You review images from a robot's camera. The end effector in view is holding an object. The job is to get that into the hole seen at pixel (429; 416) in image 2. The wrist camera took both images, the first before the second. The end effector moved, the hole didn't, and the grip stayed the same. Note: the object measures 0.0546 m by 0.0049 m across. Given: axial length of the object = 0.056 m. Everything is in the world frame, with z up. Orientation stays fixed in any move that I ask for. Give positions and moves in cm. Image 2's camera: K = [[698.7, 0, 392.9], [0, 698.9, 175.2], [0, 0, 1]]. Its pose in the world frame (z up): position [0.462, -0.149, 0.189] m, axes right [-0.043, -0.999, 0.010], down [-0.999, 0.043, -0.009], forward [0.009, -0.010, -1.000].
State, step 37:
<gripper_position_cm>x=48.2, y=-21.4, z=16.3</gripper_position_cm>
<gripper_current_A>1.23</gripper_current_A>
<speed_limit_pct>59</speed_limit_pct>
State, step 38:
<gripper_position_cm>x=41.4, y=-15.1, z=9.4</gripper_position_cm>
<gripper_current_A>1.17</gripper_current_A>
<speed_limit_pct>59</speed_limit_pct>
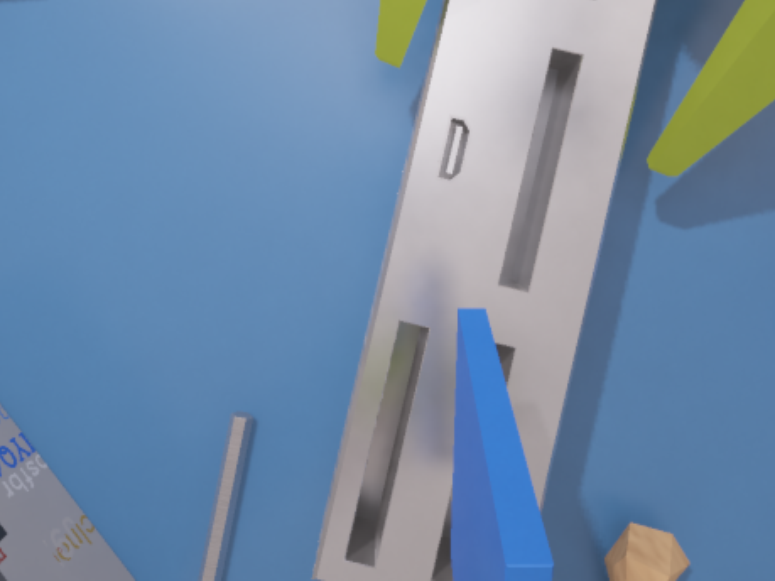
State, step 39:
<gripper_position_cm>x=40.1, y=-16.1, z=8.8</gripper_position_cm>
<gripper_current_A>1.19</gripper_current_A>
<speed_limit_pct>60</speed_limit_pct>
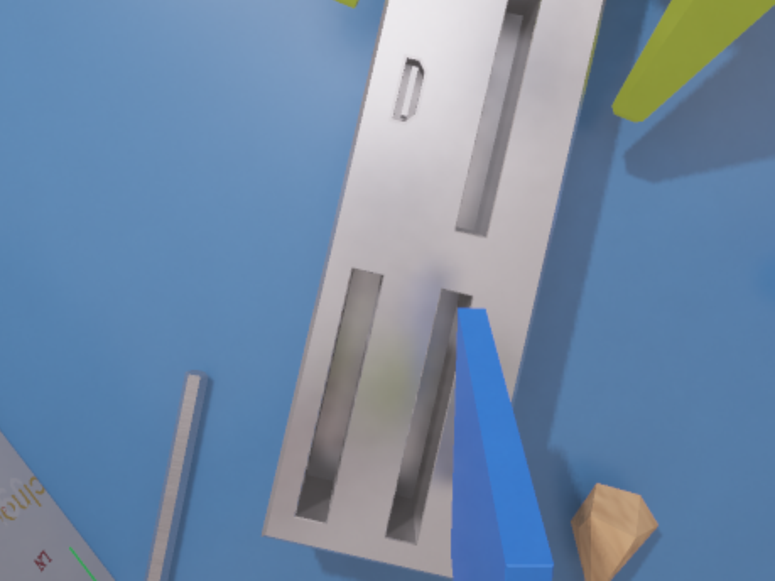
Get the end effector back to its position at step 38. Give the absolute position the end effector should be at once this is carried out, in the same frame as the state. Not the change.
x=41.4, y=-15.1, z=9.4
